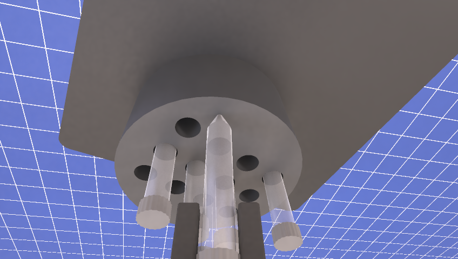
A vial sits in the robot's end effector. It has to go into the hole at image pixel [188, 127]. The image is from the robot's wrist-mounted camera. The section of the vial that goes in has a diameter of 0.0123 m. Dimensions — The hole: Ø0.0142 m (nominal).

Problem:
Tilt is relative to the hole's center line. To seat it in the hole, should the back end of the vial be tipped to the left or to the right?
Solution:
right

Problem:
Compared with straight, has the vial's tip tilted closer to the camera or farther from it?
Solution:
Closer to the camera.

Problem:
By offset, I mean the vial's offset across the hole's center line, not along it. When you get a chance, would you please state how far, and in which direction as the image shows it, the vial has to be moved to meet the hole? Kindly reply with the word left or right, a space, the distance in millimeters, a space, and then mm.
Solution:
left 16.9 mm

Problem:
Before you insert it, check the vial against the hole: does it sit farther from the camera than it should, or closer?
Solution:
Closer

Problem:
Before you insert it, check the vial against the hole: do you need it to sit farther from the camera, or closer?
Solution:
Farther

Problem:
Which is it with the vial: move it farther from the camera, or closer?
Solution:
Move it farther from the camera, 8.4 mm.
